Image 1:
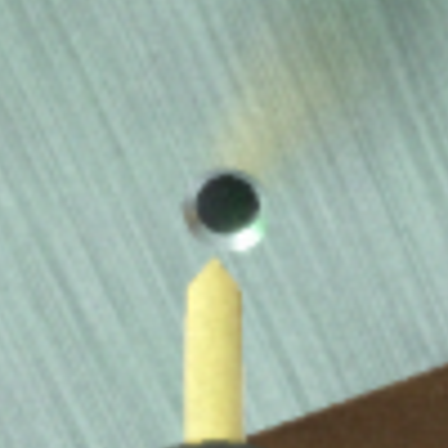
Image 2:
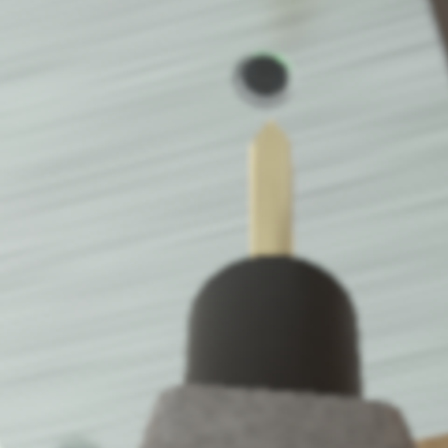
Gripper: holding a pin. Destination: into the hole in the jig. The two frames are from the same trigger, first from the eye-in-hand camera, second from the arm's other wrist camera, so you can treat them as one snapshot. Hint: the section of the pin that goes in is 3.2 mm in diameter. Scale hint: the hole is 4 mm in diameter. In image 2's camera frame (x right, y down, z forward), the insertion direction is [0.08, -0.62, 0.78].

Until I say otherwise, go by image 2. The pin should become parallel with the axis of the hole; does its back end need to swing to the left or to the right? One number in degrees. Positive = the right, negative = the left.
-4

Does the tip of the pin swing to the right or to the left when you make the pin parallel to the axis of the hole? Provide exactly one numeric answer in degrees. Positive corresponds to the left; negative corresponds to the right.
-4

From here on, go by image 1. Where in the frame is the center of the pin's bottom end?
(214, 261)

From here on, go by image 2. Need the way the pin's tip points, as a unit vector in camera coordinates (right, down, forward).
[0.00, -0.54, 0.84]

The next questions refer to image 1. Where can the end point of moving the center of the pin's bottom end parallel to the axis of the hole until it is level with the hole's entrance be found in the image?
(224, 225)

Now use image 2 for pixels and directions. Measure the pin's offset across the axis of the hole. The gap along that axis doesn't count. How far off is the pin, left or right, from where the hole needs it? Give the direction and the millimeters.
1.0 mm right

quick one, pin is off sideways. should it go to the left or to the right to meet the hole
to the left

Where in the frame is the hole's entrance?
(264, 80)

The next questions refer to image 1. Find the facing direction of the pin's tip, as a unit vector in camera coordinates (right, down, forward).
[0.00, -0.54, 0.84]

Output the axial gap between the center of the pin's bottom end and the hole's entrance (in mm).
6.1 mm

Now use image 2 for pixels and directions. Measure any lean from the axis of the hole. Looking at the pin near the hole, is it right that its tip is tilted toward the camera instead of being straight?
No

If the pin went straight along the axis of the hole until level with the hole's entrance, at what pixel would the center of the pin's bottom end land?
(276, 82)

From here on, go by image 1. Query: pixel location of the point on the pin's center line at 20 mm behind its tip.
(214, 424)

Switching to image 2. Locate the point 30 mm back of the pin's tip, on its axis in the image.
(272, 313)

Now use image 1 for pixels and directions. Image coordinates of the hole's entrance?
(226, 209)

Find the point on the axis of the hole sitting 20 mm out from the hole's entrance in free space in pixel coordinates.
(189, 337)

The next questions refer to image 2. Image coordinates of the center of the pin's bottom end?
(271, 121)

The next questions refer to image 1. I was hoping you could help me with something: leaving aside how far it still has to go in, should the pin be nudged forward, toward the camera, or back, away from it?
forward

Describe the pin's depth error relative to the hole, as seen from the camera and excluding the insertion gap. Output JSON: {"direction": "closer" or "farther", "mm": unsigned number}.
{"direction": "farther", "mm": 1.0}
